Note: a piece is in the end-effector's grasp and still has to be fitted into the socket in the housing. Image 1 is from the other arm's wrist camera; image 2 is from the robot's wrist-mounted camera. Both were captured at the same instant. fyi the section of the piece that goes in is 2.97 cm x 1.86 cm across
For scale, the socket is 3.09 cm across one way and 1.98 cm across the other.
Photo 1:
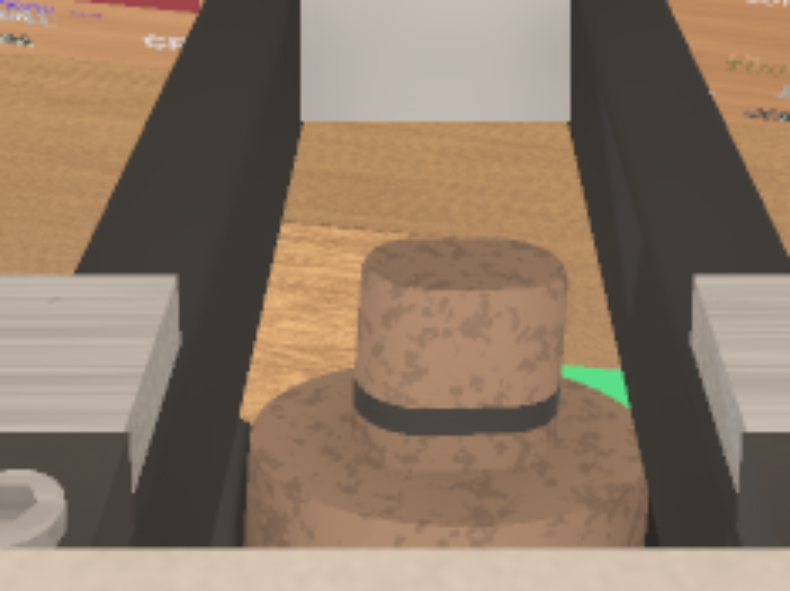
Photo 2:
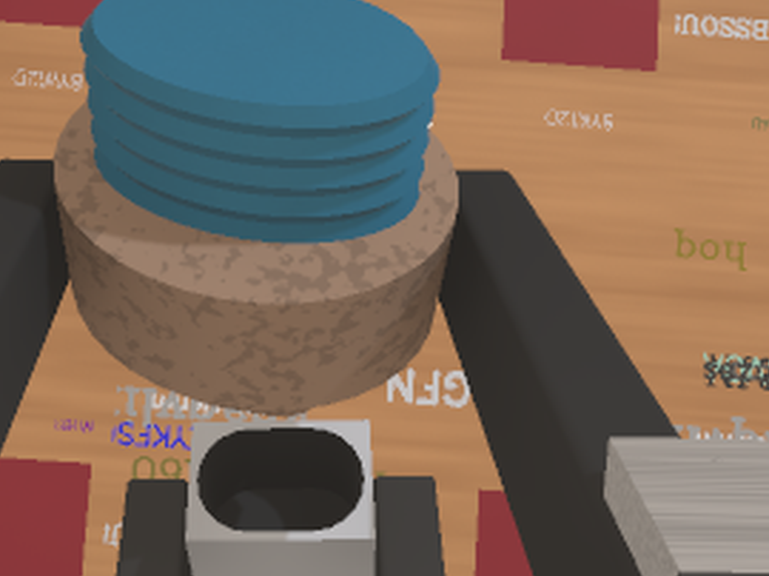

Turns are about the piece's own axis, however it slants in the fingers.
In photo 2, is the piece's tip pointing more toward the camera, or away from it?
away

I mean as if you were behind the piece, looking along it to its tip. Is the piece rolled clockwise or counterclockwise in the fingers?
clockwise
